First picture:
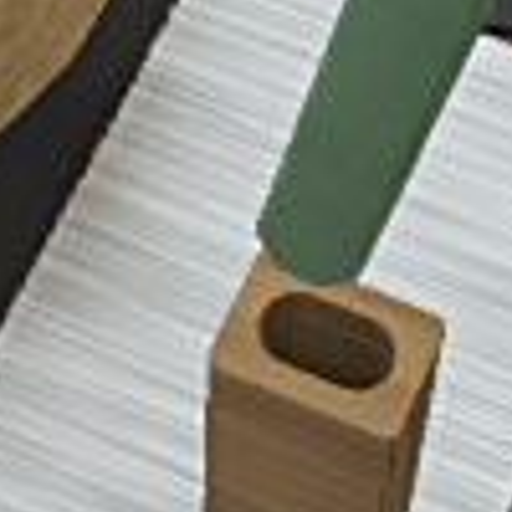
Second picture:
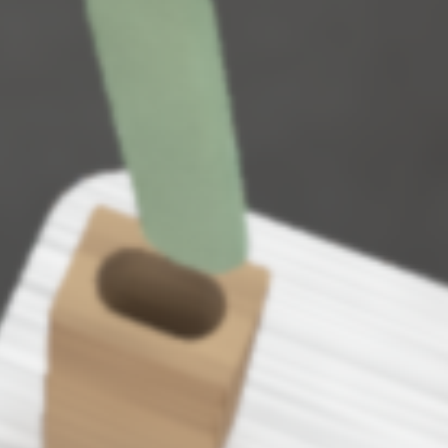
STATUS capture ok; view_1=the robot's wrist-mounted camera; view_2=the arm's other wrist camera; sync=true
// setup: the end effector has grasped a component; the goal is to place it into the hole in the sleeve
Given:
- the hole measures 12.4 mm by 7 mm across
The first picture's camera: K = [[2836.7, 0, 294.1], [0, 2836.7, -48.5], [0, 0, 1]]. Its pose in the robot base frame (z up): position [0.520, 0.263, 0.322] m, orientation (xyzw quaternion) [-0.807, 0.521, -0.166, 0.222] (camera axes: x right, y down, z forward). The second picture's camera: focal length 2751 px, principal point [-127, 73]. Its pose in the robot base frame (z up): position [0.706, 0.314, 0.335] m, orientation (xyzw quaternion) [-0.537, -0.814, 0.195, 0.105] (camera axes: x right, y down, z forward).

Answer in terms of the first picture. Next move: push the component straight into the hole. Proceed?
Not yet. Swing the component's back end 8 degrees to the left, pivoting on its bottom. Move the component 3 mm to the right. Then slide it straight in.
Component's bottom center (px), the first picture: [302, 264]
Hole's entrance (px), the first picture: [327, 340]
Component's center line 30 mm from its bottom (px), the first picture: [377, 93]
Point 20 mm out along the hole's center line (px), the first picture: [339, 236]
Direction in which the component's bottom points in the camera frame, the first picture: [-0.18, 0.51, 0.84]
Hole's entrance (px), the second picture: [160, 293]
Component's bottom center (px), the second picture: [200, 255]
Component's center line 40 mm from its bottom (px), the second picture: [157, 49]
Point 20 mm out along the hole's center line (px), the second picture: [174, 209]
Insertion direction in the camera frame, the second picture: [0.04, 0.43, 0.90]
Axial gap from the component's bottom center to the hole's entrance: 12 mm
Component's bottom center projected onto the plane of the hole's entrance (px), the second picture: [190, 305]
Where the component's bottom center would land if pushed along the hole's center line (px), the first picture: [296, 327]
